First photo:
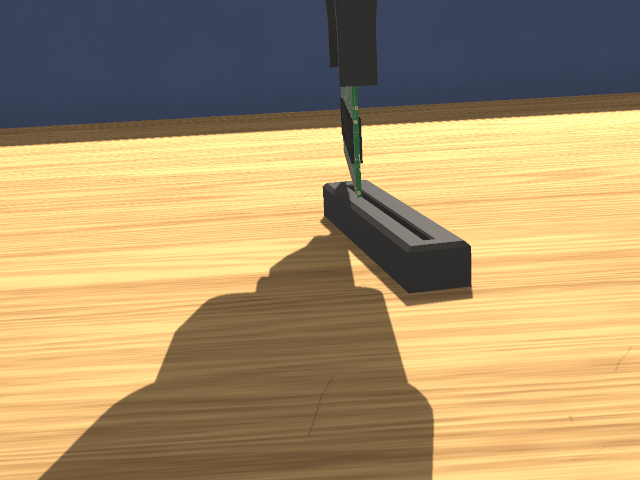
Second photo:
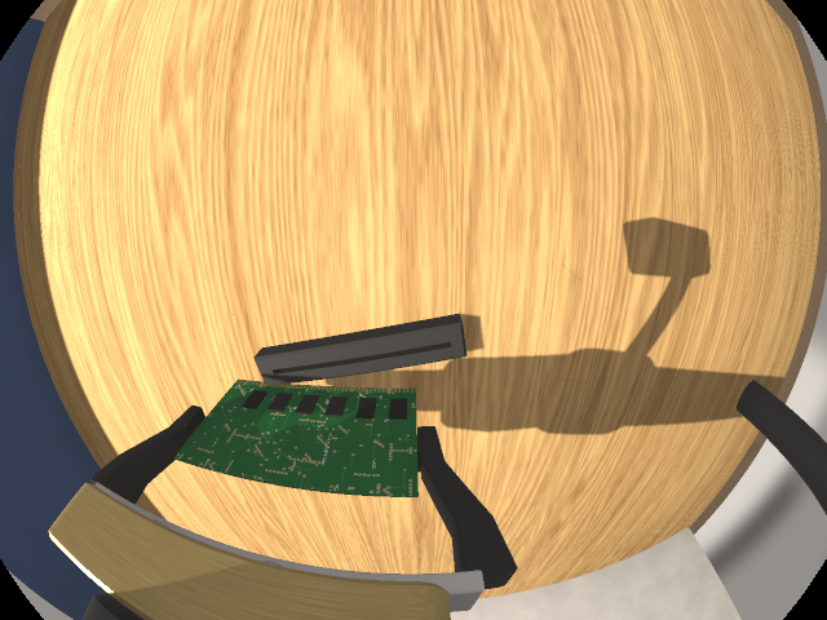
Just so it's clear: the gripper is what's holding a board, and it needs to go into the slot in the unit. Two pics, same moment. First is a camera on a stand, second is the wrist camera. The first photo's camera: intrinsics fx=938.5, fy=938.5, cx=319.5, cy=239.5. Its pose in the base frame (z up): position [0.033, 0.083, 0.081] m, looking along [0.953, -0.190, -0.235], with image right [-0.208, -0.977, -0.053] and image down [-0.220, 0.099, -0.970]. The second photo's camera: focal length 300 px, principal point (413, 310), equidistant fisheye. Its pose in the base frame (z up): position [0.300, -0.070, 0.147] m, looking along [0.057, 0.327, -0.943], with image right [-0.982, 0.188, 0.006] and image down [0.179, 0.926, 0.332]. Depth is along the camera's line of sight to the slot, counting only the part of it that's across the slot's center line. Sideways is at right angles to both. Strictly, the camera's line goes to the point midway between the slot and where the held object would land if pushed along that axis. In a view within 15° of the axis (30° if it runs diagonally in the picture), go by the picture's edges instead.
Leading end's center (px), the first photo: (351, 171)
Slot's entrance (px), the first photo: (383, 208)
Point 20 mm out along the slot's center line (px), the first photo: (381, 151)
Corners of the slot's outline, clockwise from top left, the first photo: (347, 185), (354, 185), (431, 237), (423, 238)
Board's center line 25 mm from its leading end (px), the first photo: (348, 102)
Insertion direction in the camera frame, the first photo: [0.05, 0.97, 0.24]
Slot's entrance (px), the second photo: (355, 361)
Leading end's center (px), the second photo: (319, 386)
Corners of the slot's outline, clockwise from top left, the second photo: (275, 370), (448, 343), (448, 347), (277, 374)
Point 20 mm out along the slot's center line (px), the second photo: (348, 382)
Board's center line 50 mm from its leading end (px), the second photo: (287, 457)
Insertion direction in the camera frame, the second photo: [-0.01, -0.33, 0.94]
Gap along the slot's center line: 10.3 mm
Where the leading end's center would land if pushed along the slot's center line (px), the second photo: (324, 376)
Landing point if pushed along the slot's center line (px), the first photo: (352, 199)

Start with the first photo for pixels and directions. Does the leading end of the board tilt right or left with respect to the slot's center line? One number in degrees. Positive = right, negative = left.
0.0

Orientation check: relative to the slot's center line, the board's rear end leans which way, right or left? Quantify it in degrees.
0.0°

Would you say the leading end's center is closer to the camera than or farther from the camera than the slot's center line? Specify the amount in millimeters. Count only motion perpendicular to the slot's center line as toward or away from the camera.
Farther, 17.6 mm

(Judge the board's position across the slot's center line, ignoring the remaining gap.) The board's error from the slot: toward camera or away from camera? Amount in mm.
Away from camera, 17.6 mm.

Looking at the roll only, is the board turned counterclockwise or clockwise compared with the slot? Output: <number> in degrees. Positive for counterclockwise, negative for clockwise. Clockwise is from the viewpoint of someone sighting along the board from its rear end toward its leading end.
-11.1
